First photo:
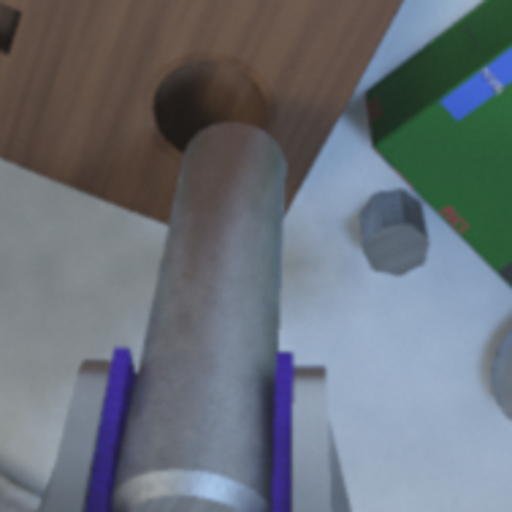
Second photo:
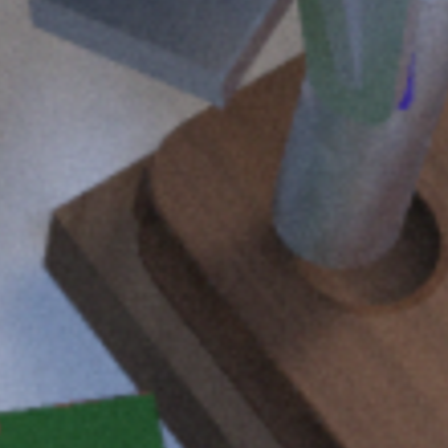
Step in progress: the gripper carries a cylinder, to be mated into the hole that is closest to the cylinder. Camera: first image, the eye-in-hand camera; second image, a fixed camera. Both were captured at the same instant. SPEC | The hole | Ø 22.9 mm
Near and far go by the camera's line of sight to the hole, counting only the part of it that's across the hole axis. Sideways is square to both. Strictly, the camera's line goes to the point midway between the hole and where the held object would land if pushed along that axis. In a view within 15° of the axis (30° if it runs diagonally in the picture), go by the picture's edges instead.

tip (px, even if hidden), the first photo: (235, 160)
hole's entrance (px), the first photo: (209, 114)
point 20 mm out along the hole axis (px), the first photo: (198, 171)
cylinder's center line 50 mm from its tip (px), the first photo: (210, 357)
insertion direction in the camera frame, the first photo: [0.00, -0.43, 0.90]
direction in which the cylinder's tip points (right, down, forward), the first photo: [0.00, -0.43, 0.90]
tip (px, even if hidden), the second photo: (334, 217)
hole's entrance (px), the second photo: (364, 233)
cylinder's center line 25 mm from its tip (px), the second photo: (360, 133)
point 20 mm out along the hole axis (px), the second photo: (385, 169)
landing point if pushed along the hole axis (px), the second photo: (324, 250)
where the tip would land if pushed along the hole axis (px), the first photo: (238, 130)

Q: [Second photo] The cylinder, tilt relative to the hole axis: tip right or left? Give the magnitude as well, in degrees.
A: 0.0°

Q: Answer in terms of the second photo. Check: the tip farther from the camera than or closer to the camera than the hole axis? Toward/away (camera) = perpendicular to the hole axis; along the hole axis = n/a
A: closer

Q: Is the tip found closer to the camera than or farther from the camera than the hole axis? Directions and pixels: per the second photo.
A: closer

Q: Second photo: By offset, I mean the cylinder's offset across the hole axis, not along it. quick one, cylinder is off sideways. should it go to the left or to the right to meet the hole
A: to the right

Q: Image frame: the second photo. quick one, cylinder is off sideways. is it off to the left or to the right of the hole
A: to the left
